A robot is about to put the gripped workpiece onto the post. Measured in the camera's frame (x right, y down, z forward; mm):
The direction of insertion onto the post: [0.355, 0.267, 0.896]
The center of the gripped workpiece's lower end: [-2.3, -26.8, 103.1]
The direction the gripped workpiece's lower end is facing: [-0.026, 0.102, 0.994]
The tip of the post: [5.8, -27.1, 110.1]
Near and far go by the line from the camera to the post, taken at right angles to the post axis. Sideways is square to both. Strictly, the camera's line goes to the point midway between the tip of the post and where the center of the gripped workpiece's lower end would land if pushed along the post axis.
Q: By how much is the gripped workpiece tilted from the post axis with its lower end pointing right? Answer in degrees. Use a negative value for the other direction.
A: -13
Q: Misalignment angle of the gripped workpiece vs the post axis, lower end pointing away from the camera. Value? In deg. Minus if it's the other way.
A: +21
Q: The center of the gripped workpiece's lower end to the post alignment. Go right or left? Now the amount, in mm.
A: 5.7 mm right
